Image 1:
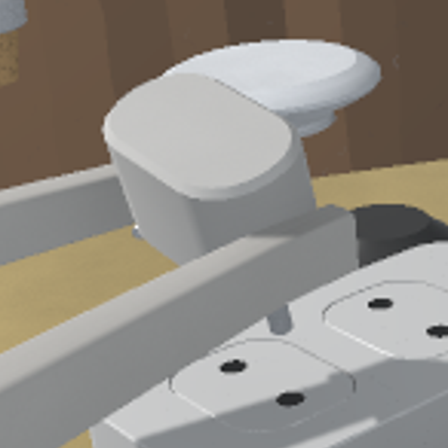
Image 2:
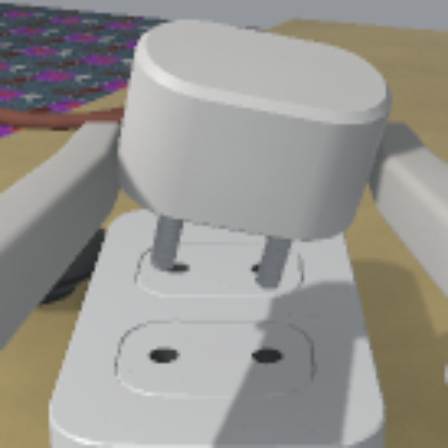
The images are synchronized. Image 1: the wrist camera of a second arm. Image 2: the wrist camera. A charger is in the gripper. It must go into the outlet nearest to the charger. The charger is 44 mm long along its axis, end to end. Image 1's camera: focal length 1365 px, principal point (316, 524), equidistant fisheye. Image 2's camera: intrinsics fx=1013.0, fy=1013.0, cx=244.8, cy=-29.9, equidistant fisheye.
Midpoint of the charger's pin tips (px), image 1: (250, 305)
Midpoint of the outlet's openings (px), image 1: (261, 382)
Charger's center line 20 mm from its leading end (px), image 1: (227, 229)
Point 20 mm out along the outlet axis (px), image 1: (250, 291)
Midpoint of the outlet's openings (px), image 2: (215, 356)
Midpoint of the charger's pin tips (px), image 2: (214, 274)
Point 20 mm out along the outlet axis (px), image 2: (214, 258)
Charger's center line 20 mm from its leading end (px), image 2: (236, 186)
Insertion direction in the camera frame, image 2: [0.00, 0.99, 0.14]
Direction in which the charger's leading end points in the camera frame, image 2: [-0.20, 0.89, 0.41]
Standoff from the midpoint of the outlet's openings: 17.1 mm
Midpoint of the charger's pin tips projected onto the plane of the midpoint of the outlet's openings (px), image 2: (215, 356)
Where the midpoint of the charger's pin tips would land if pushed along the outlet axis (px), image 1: (259, 383)

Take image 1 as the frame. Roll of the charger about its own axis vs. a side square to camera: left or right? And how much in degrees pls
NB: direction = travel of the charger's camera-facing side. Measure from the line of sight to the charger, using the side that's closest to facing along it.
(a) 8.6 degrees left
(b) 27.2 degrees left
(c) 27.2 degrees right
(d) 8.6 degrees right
c

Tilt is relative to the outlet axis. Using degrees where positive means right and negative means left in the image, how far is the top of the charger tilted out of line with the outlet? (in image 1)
-7.1°

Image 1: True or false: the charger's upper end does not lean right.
true

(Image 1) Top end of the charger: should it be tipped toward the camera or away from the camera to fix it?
away

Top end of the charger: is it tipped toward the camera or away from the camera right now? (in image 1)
toward

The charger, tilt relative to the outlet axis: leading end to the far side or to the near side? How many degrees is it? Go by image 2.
16.8 degrees to the far side

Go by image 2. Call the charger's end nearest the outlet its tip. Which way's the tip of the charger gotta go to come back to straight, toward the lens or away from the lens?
Toward
